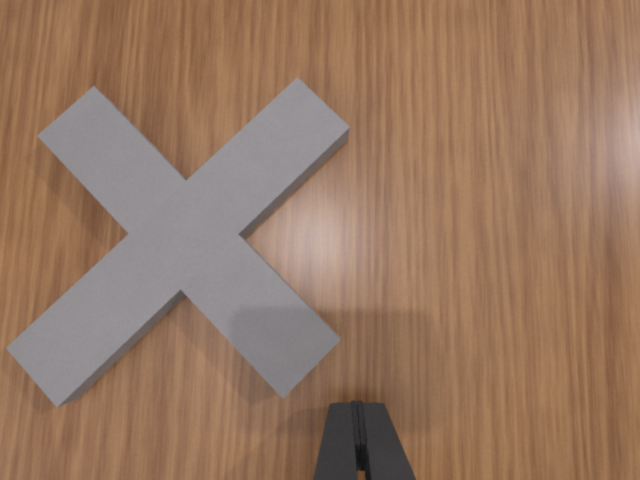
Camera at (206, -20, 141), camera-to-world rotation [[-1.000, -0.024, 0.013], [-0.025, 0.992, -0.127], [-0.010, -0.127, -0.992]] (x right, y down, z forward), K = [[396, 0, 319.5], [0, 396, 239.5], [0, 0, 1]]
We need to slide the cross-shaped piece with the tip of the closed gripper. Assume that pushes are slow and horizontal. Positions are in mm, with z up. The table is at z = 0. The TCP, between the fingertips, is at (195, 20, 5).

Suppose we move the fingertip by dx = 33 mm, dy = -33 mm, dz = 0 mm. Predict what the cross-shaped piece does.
It slides along with almost no turn.

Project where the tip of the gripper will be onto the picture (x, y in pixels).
(259, 308)

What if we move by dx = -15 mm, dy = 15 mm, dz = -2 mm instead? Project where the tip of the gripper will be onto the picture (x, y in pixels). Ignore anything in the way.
(399, 462)
